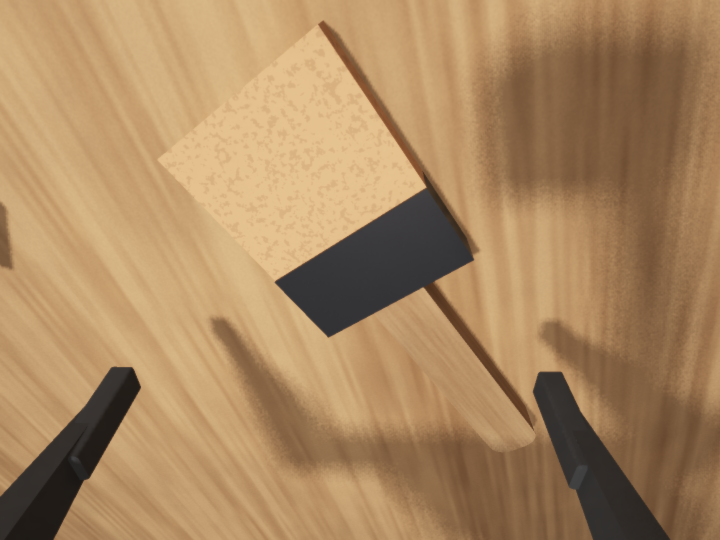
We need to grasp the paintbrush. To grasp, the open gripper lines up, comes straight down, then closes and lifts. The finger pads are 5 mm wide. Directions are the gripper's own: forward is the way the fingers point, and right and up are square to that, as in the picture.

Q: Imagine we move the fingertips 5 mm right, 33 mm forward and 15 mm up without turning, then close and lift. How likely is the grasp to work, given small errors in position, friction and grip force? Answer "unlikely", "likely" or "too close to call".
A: likely
